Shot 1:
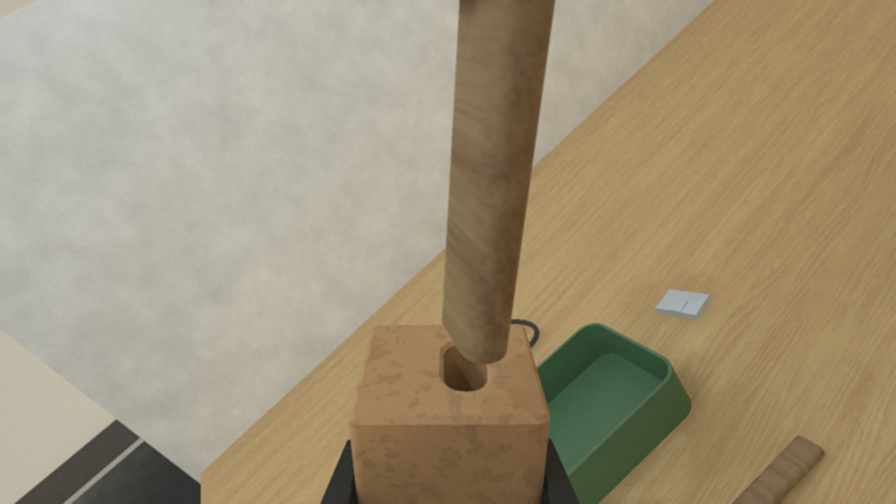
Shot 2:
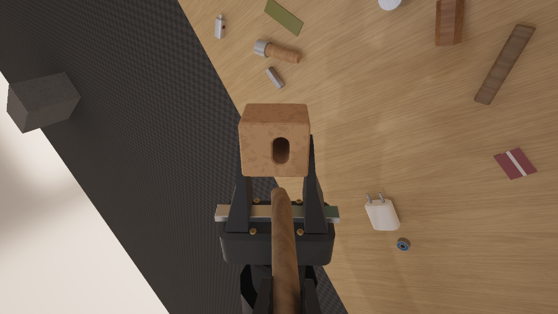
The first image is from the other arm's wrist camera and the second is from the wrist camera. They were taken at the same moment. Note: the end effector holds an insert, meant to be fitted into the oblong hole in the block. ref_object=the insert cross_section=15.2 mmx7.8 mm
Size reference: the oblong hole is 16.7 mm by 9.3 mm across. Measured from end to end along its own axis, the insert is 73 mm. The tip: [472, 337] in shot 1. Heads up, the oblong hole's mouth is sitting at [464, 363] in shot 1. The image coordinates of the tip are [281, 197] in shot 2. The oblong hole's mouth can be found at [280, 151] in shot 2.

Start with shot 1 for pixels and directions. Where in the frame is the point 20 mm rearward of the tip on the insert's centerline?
[482, 227]
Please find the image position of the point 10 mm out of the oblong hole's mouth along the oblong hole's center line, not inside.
[465, 323]
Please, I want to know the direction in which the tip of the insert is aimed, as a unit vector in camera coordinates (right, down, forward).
[-0.05, 0.89, 0.45]
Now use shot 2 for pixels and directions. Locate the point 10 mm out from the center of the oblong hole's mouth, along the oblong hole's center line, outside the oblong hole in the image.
[280, 161]
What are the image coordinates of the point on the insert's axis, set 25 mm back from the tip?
[283, 234]
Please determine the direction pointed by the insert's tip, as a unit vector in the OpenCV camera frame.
[-0.03, -0.55, 0.83]
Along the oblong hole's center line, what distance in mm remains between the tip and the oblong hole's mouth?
18 mm
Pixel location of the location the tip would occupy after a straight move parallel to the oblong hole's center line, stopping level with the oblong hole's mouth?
[281, 177]
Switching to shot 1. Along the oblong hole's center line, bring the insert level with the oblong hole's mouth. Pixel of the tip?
[471, 420]
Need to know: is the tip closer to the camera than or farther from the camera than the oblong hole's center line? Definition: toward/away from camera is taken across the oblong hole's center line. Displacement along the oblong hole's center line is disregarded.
closer
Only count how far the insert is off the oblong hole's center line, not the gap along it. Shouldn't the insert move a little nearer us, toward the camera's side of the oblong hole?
No
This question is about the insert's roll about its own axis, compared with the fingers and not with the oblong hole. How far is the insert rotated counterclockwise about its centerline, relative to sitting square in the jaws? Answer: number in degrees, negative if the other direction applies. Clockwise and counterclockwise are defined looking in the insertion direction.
21
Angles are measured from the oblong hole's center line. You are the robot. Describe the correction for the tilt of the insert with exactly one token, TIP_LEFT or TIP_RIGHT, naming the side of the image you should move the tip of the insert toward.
TIP_RIGHT
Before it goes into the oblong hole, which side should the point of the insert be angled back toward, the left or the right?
It should be angled back toward the right.
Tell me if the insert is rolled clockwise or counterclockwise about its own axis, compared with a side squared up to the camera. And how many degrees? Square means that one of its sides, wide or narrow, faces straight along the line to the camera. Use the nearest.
27° counterclockwise
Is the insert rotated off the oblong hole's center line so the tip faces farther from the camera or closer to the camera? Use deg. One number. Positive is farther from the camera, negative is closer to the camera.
4
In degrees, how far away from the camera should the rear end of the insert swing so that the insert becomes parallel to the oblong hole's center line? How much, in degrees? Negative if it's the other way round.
4
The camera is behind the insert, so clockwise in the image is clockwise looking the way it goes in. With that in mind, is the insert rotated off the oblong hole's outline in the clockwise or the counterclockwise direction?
It's rotated off in the counterclockwise direction.
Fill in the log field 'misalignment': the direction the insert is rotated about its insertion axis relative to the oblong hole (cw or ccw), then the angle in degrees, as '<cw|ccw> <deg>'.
ccw 21
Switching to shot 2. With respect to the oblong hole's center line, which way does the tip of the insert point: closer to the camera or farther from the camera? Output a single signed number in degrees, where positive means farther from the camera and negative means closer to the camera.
-4
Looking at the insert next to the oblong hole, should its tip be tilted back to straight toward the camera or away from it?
Its tip should be tilted back away from the camera.
